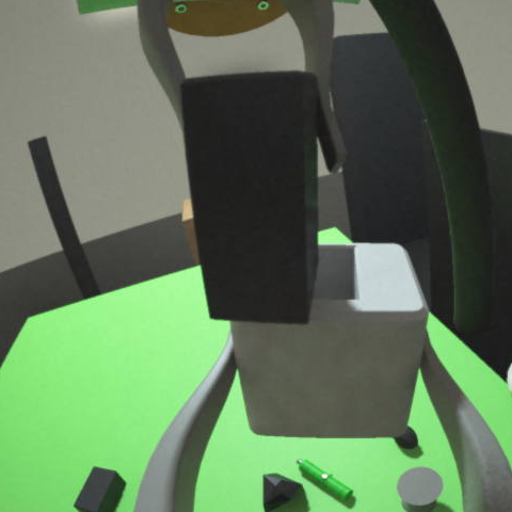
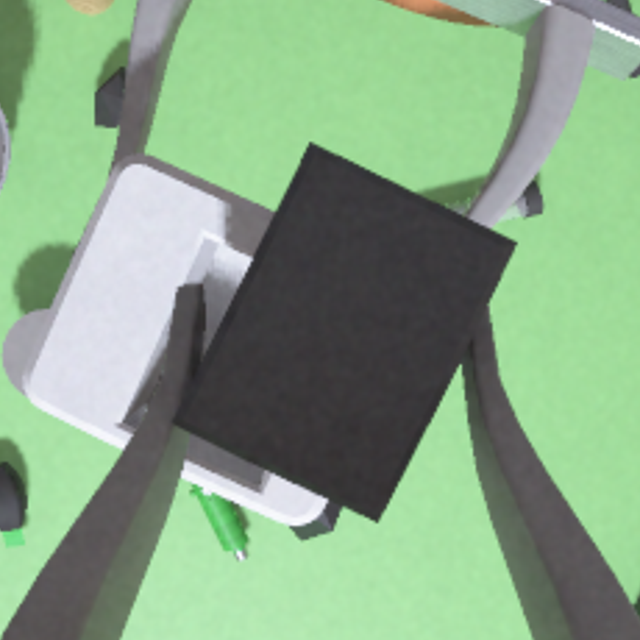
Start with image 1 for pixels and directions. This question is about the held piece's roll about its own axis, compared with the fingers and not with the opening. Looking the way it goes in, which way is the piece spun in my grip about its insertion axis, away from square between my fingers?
Clockwise
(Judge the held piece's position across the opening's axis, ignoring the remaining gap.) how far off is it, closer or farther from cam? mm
closer, 15.1 mm
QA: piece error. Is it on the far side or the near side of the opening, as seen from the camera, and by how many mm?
Near side, 15.1 mm
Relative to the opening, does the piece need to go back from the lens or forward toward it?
Back from the lens, 15.1 mm.
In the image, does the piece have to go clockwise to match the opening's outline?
No.
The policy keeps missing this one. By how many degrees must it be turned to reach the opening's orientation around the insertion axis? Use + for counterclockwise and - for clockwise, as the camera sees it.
2°
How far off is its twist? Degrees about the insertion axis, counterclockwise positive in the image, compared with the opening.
-2
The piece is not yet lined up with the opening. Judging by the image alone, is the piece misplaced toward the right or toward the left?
Toward the left
